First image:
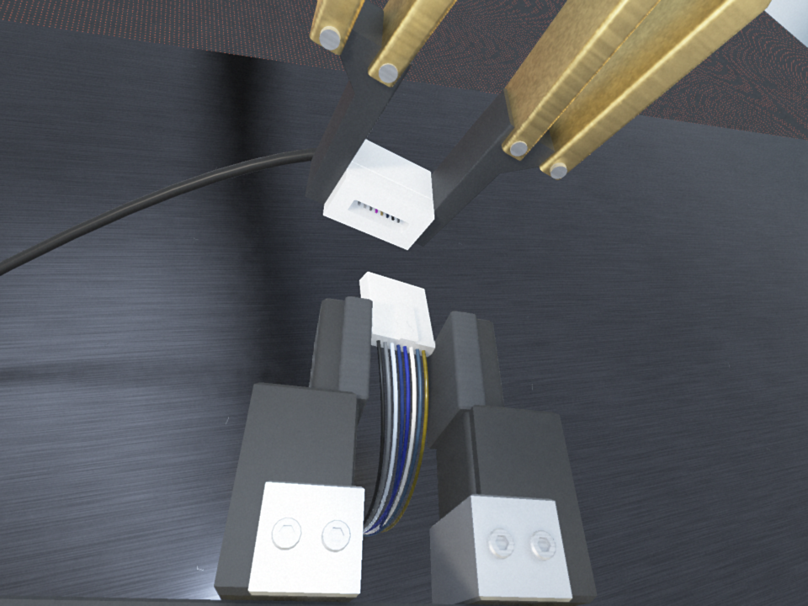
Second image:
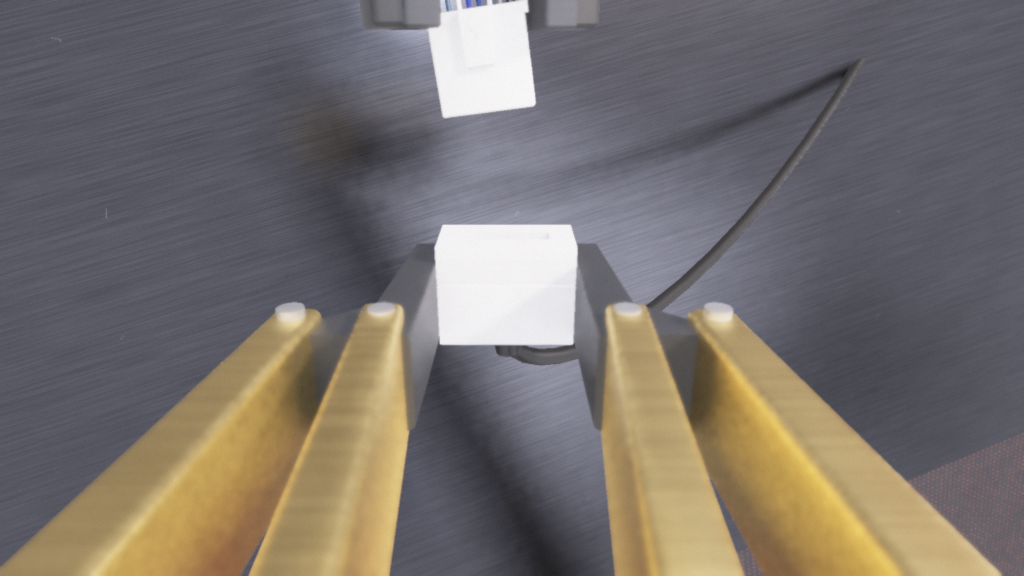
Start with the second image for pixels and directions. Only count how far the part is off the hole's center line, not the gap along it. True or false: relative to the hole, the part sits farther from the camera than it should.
False
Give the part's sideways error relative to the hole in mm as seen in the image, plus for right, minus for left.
-3.4 mm
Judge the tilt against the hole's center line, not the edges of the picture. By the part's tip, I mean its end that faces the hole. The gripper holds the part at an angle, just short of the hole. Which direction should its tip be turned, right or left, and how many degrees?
Left, 8 degrees
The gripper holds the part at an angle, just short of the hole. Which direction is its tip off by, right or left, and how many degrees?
Right, 8 degrees
